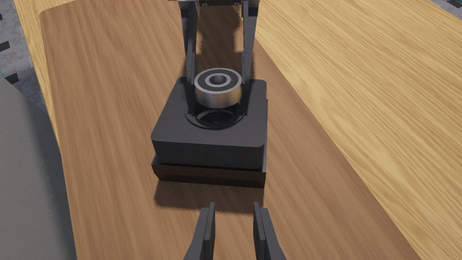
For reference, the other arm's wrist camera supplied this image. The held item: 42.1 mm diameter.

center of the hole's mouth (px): (215, 107)
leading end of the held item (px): (219, 94)
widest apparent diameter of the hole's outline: 45 px
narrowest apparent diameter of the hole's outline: 27 px
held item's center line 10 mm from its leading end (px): (218, 84)
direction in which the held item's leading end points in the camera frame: [0.03, 0.74, 0.68]
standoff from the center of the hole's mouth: 14.8 mm
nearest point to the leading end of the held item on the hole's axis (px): (214, 94)
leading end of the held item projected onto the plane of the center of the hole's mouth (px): (219, 107)

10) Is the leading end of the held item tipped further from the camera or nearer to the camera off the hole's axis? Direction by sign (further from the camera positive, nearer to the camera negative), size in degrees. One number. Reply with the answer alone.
0

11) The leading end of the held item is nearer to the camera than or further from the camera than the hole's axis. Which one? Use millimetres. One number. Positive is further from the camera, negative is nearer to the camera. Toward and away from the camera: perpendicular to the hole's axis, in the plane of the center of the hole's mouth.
0.1
